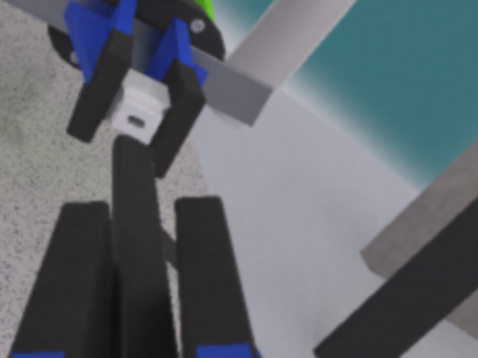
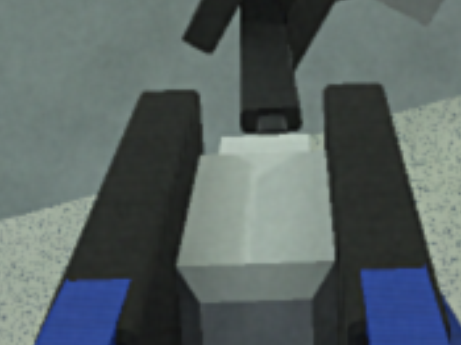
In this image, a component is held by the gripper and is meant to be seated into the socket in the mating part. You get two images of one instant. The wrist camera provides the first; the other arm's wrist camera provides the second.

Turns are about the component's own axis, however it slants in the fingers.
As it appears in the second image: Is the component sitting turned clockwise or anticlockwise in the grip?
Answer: Anticlockwise

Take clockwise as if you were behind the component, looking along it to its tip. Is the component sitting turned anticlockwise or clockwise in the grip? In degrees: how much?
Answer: Clockwise, 31°

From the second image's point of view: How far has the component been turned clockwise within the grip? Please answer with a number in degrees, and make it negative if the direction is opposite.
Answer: -31
